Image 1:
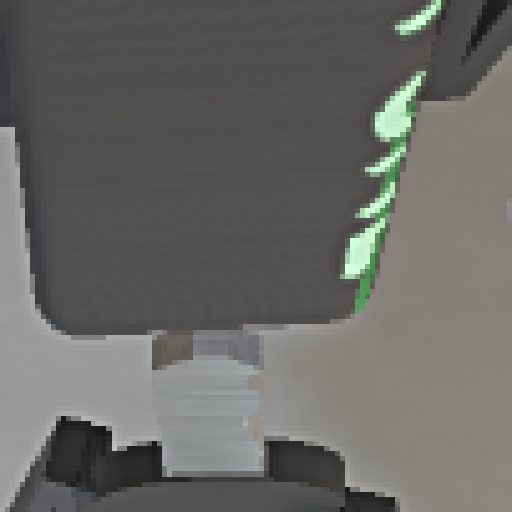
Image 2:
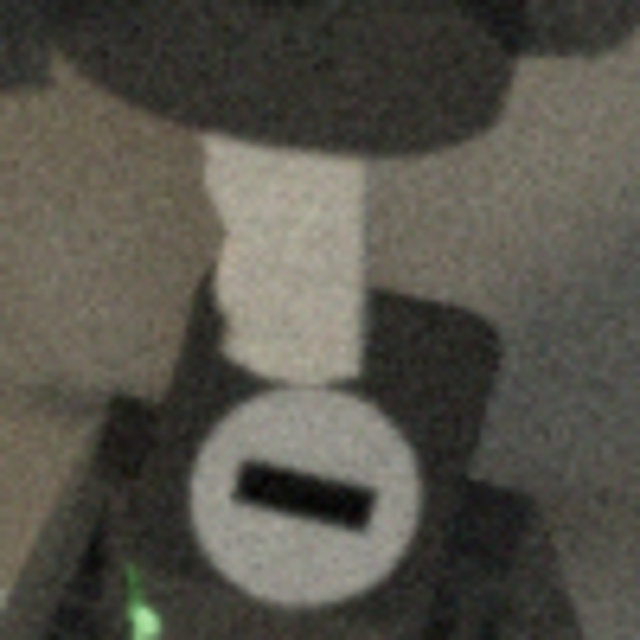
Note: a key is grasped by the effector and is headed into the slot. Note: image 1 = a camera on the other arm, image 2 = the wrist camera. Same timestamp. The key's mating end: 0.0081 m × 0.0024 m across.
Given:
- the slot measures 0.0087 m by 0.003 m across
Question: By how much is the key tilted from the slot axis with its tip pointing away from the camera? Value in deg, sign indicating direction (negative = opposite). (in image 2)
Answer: -2

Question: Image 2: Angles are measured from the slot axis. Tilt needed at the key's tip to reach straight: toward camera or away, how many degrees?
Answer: Away, 2°

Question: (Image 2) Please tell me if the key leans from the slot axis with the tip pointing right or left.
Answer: right

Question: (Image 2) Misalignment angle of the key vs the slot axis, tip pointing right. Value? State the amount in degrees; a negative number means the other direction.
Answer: 2

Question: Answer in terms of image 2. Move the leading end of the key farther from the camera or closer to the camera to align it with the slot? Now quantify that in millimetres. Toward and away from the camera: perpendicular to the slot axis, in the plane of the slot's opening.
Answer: closer, 0.3 mm

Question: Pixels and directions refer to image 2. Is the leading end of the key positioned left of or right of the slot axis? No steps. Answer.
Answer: left

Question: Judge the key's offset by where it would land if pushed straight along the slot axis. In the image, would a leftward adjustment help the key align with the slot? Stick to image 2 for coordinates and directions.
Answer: No

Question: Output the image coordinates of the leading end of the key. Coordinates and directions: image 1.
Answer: (209, 340)

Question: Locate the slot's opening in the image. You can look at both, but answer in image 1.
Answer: (193, 208)

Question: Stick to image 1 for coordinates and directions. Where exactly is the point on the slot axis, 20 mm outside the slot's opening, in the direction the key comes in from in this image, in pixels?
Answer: (187, 318)

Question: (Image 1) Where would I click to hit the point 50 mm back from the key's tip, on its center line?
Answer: (218, 508)

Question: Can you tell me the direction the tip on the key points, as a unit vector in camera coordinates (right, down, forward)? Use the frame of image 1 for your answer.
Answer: [-0.16, -0.15, -0.98]

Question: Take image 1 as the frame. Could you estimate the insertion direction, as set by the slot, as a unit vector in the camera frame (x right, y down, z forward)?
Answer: [-0.12, -0.18, -0.98]

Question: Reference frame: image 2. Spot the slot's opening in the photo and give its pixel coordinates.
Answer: (304, 495)

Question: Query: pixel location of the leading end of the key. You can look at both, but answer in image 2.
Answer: (289, 361)

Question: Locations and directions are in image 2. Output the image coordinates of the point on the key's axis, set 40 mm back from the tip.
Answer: (281, 43)

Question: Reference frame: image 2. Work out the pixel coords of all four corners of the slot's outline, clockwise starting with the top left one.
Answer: (242, 456), (379, 489), (366, 535), (229, 501)

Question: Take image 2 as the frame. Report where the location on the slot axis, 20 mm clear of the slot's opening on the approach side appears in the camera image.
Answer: (314, 397)

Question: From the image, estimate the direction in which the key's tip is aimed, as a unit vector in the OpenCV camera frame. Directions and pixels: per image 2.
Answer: [0.15, 0.20, 0.97]

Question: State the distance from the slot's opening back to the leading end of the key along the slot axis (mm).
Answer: 25.2 mm

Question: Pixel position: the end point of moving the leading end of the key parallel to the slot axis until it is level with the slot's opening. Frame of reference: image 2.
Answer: (280, 488)

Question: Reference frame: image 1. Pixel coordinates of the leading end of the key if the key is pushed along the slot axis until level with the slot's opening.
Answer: (220, 205)
